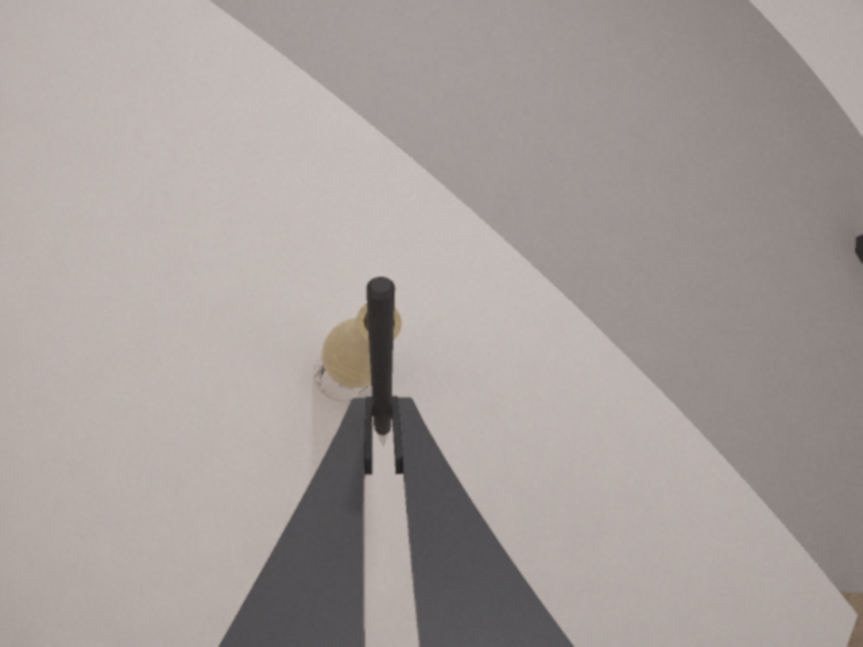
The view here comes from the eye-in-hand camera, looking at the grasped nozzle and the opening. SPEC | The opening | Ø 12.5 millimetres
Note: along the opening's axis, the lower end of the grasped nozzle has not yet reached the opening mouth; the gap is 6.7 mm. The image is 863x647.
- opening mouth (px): [379, 321]
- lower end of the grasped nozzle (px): [383, 444]
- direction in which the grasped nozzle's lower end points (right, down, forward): [-0.09, 0.54, 0.84]
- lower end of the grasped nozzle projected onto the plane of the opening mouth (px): [379, 445]

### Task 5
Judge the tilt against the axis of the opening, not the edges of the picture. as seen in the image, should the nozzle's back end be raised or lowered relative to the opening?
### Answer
it should be lowered.

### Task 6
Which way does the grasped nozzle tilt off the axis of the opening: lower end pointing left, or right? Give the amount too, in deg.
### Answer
right, 13°

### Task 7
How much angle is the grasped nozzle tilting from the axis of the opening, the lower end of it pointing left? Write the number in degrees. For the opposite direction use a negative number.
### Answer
-13

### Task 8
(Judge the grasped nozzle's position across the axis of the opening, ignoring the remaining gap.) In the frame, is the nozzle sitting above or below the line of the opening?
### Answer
Below
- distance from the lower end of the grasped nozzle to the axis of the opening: 47 mm
